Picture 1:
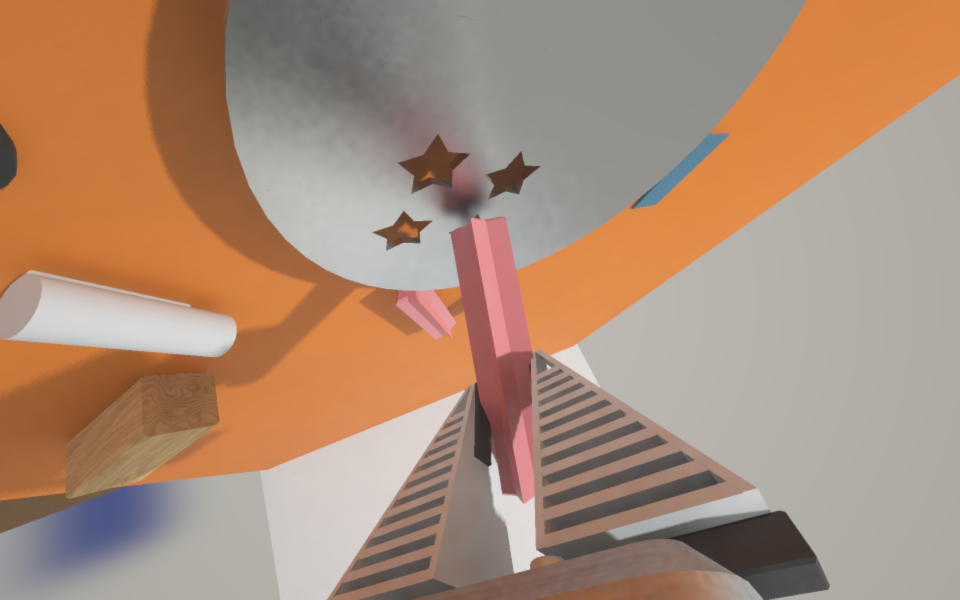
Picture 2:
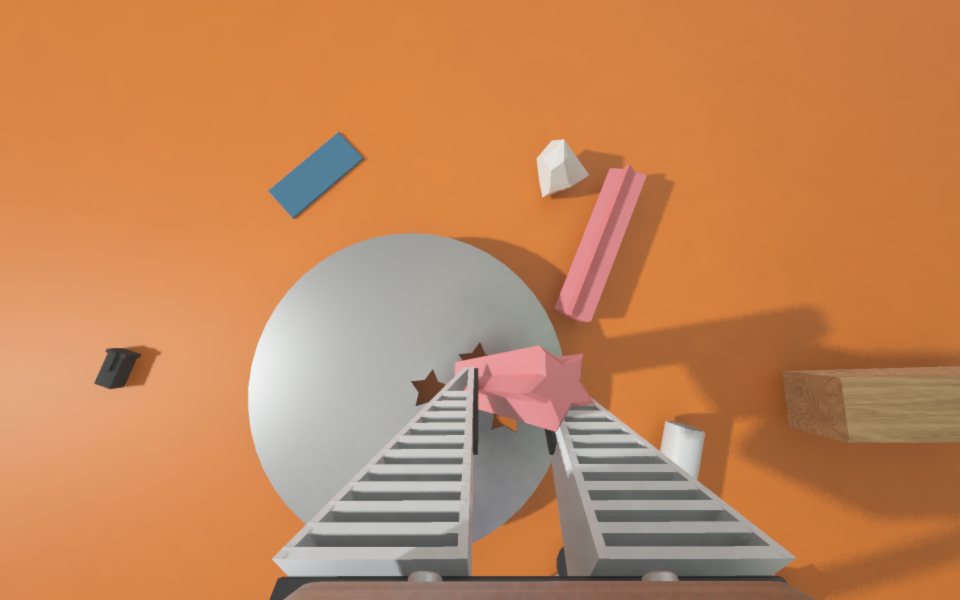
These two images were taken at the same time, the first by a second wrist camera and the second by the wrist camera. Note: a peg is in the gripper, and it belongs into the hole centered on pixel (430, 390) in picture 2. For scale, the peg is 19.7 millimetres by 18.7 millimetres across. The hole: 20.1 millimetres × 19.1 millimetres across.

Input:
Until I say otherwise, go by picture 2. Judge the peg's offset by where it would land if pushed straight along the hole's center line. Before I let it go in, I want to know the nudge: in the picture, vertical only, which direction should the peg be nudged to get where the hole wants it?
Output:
Down
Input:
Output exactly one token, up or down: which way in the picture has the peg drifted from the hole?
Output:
up
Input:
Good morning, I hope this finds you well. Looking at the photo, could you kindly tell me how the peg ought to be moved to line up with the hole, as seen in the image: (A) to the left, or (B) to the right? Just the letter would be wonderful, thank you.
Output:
A
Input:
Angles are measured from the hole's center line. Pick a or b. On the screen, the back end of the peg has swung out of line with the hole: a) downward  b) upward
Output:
b
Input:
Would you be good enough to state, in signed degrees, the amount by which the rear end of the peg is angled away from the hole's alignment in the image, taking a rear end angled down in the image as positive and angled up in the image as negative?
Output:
-6.9°
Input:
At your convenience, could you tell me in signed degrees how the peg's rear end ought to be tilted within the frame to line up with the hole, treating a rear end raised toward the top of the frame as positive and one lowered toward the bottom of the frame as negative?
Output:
-6.9°
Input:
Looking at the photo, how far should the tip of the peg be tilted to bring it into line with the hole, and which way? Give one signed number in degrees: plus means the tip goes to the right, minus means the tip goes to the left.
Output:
17.4°
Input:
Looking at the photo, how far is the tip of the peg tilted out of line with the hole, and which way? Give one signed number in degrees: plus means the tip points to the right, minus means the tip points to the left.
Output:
-17.4°
